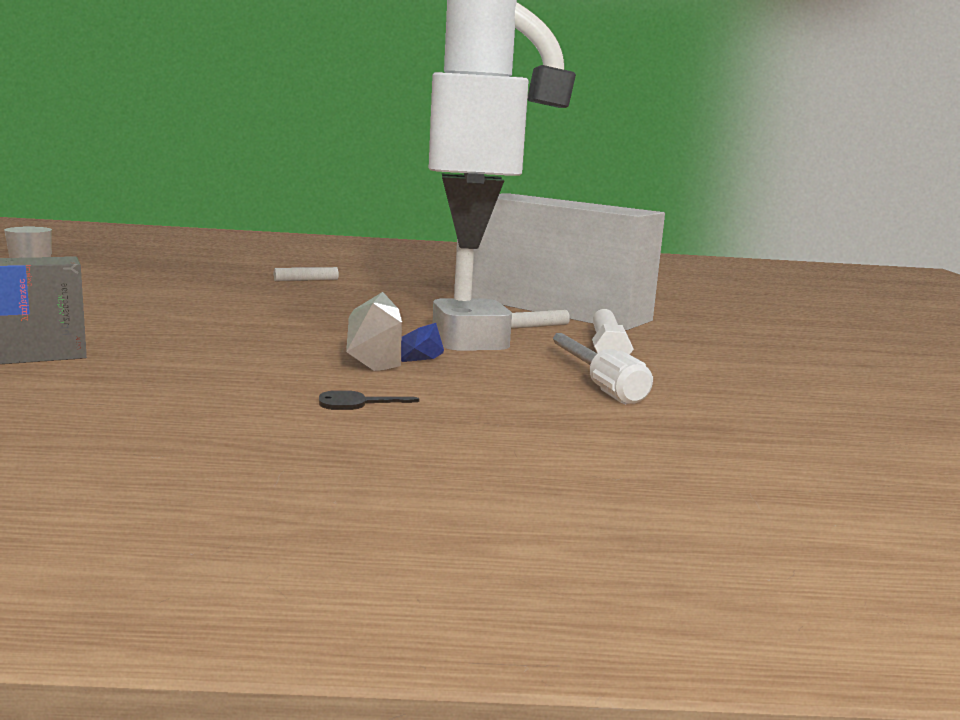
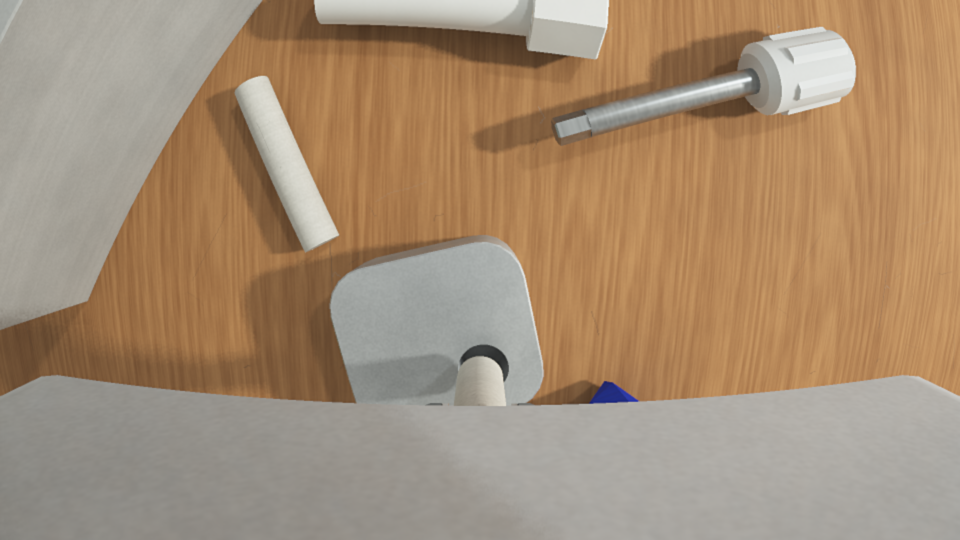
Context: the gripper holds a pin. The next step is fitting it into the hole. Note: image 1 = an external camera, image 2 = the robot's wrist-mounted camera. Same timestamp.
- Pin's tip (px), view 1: (462, 298)
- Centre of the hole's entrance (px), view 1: (461, 310)
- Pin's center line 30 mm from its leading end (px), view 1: (464, 257)
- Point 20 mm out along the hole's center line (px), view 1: (463, 282)
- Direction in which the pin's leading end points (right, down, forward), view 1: [-0.06, 0.96, 0.27]
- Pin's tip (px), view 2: (479, 377)
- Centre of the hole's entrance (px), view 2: (483, 368)
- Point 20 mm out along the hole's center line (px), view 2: (484, 394)
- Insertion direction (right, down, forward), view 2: [0.00, -0.15, 0.99]
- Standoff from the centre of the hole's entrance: 7.9 mm
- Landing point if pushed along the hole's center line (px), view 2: (479, 368)
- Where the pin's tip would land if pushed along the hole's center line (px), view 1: (462, 309)
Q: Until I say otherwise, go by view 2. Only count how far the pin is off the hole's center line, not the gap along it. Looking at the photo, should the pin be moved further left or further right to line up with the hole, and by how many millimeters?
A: Further right, 1.0 mm
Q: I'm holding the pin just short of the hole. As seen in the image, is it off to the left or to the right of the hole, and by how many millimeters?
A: To the left, 1.0 mm
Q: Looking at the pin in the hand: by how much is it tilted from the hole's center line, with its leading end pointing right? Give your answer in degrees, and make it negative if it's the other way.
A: 0
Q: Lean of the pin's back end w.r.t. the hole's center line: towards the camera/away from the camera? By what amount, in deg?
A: 0 deg
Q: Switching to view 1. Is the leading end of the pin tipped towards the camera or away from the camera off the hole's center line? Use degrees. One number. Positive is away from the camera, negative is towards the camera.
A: 0
